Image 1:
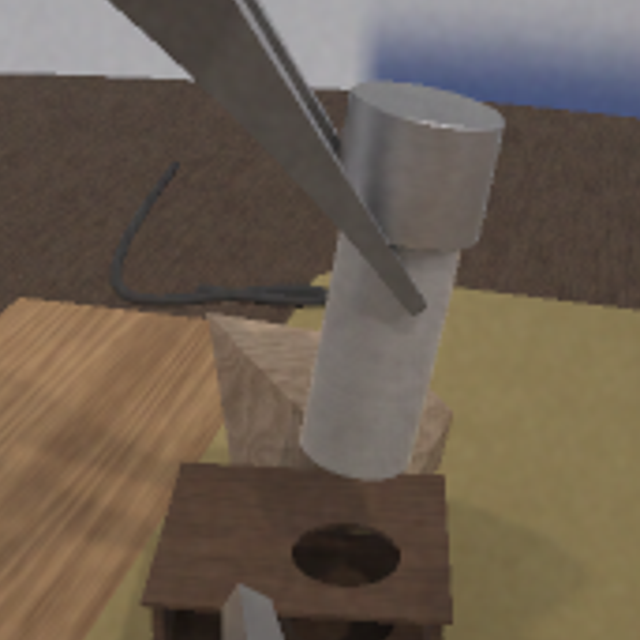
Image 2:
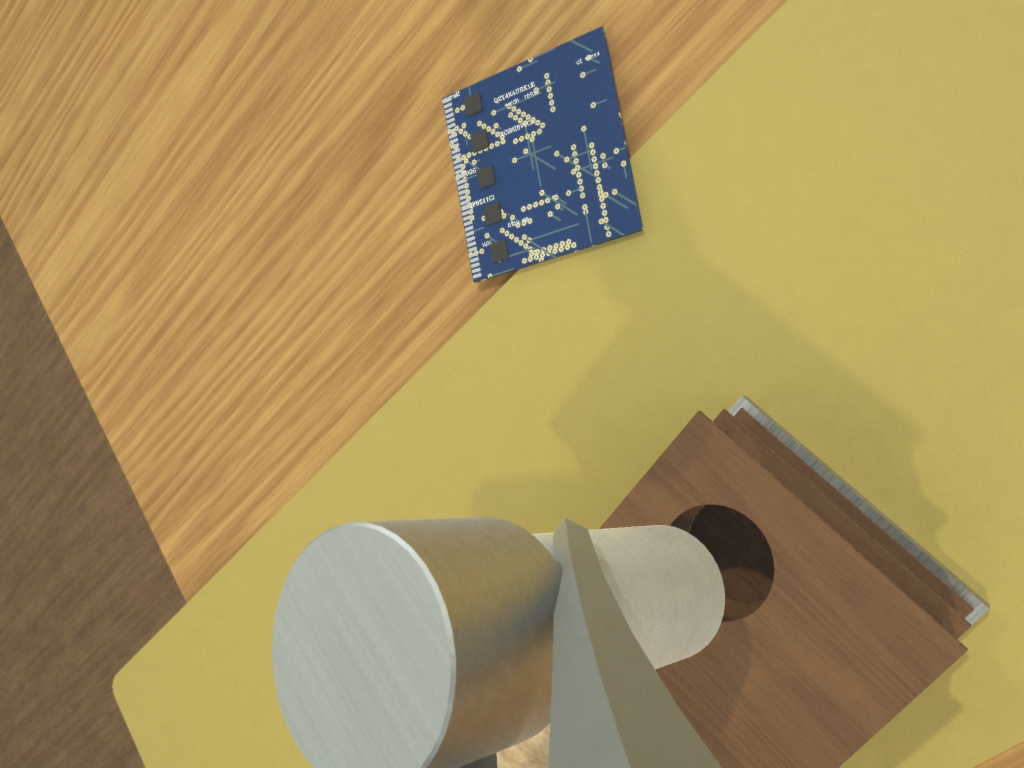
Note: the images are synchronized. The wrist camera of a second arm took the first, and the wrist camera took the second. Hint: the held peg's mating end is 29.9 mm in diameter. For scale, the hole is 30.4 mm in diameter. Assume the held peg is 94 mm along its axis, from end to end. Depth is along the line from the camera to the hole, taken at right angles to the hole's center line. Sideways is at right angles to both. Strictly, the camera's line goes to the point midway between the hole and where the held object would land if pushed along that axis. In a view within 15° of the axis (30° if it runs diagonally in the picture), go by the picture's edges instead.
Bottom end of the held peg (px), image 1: (355, 448)
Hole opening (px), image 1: (346, 553)
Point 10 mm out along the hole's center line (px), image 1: (347, 523)
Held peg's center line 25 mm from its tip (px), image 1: (374, 364)
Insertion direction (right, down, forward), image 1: [0.03, 0.88, 0.46]
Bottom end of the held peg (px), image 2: (662, 591)
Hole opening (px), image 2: (714, 563)
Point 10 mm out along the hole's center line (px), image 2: (702, 570)
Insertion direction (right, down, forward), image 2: [0.50, 0.01, 0.87]
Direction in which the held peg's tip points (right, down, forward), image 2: [0.60, 0.10, 0.79]
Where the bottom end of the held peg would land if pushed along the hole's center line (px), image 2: (706, 566)
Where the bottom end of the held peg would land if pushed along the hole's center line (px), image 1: (350, 549)

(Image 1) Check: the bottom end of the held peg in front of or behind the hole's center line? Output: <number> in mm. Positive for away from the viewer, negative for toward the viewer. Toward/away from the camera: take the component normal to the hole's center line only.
+2.1

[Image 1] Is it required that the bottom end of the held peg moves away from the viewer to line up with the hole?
No

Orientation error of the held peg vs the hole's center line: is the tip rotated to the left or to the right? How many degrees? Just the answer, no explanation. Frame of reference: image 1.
Left, 9°

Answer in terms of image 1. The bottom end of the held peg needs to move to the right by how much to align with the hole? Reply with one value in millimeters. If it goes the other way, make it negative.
-1.0

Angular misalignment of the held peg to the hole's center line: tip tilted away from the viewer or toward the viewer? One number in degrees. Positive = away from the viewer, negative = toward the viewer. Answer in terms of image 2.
-3

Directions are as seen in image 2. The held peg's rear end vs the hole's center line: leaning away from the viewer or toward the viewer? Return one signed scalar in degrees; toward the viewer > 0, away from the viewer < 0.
-3
